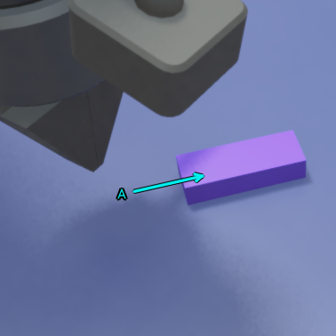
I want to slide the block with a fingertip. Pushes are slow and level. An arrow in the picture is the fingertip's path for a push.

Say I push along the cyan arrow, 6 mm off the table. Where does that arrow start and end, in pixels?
From (134, 191) to (202, 176)

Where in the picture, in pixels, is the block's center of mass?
(241, 166)

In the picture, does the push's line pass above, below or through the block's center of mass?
Through it

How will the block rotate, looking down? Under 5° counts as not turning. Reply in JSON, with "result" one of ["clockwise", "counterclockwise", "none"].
{"result": "none"}
